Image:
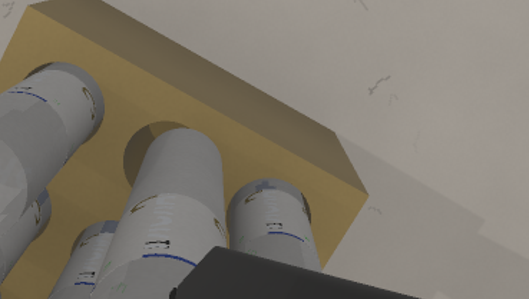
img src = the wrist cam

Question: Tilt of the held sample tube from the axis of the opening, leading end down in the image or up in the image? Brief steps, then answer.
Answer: Leading end at (183, 165)
50 mm back along its center line: (172, 232)
If it were straight, that would be at (163, 241)
The difference has a component of 9.5 px up in the image
At about 6.24 px/mm, that's 9.5 / 6.24 = 1.5 mm
Its back end leans asin(1.5 / 50) = 2° that way, so its leading end points down in the image
Final answer: down

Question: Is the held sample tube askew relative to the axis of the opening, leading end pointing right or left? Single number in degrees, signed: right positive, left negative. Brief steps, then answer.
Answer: Leading end at (183, 165)
50 mm back along its center line: (172, 232)
If it were straight, that would be at (163, 241)
The difference has a component of 9.0 px right
At about 6.57 px/mm, that's 9.0 / 6.57 = 1.4 mm
Its back end leans asin(1.4 / 50) = 2° that way, so its leading end points left
Final answer: -2

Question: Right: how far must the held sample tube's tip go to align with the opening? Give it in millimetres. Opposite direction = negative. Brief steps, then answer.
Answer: Leading end at (183, 165), opening at (166, 163)
Gap along the axis ≈ 0.4 mm
Pushed straight in, it lands at (183, 165)
Its miss has a component of 17.0 px right
Scale that way ≈ 4.82 px/mm
Offset = 17.0 / 4.82 = 3.5 mm
Final answer: -3.5
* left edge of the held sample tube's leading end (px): (148, 166)
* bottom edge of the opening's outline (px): (167, 205)
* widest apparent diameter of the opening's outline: 87 px
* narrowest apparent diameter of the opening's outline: 83 px
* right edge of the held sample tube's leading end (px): (218, 165)
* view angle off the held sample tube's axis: 12°
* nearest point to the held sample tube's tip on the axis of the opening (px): (166, 164)
